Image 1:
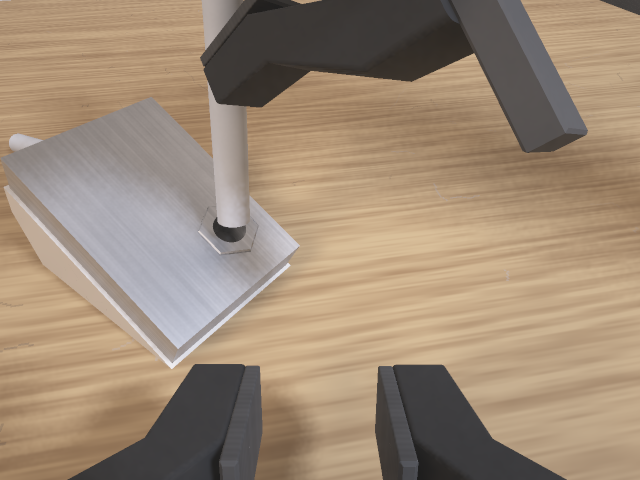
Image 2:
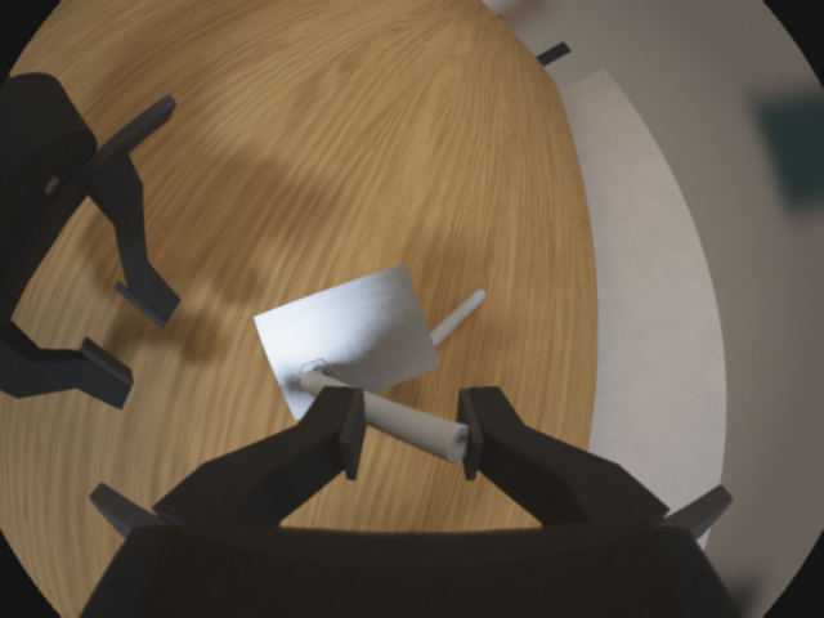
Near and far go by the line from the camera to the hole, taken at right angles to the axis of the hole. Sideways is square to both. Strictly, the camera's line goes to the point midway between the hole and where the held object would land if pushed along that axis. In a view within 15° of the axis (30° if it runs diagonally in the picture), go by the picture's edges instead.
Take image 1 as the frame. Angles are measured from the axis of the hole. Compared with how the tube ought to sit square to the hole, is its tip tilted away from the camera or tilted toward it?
Toward it
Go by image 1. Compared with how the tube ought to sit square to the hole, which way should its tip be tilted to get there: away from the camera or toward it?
Away from the camera
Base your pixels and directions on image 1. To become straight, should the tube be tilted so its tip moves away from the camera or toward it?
It should be tilted so its tip moves away from the camera.
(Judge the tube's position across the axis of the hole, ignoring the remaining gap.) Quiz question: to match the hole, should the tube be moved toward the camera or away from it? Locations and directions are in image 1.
Away from it
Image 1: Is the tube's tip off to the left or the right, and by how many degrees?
The right, 22°
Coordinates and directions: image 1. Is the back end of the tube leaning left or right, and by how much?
Left, 22°
